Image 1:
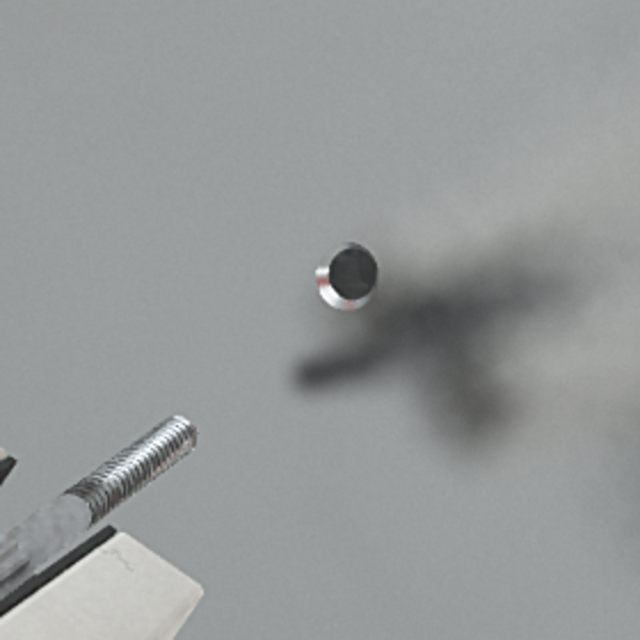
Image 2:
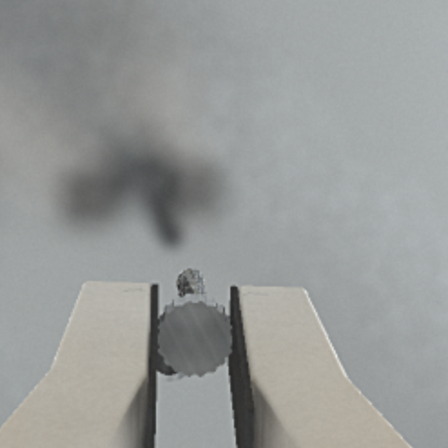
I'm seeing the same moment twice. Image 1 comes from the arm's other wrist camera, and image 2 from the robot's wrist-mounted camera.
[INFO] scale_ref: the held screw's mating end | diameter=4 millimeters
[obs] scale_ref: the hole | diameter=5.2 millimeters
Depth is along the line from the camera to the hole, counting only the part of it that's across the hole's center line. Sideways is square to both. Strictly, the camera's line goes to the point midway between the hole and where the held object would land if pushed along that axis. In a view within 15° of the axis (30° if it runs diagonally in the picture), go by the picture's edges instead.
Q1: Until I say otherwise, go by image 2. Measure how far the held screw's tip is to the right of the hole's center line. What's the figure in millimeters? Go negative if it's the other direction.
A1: 6.8
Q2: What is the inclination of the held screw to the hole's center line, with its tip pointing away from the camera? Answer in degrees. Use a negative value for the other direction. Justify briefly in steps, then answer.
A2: Tip at x=190, y=281
20 mm back along its center line: x=193, y=322
If it were straight, that would be at x=213, y=337
The difference has a component of 20.7 px nearer to the camera
At about 7.22 px/mm, that's 20.7 / 7.22 = 2.9 mm
Its rear end leans asin(2.9 / 20) = 8° that way, so its tip points further from the camera
Final answer: 8
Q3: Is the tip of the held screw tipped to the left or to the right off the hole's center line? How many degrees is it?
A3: 5° right
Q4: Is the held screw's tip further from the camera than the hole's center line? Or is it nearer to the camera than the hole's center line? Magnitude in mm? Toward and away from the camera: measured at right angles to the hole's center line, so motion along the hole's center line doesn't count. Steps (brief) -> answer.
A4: Image 2: tip at x=190, y=281, hole at x=170, y=361
Image 1: tip at x=179, y=434, hole at x=347, y=276
Let g be the gap along the axis, d the offset away from image 2's camera, and s the offset to the right in image 2
s ≈ 6.8 mm
In image 2 it looks -9.8 mm out along the axis: 0.44 g + 0.9 d - 0.04 s = -9.8
In image 1 it looks 17.1 mm out along the axis: 0.58 g - 0.48 d + 0.66 s = 17.1
Solving: g = 9.2 mm, d = -15.1 mm
Final answer: 15.1 mm nearer
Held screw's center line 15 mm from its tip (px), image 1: x=60, y=522
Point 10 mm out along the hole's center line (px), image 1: x=281, y=301
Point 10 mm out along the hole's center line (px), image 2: x=179, y=390
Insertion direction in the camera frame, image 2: [-0.12, -0.17, 0.98]
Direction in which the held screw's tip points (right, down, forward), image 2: [0.01, -0.06, 1.00]
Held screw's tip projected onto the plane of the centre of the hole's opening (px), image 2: x=181, y=258
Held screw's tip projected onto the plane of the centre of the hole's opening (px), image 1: x=247, y=403
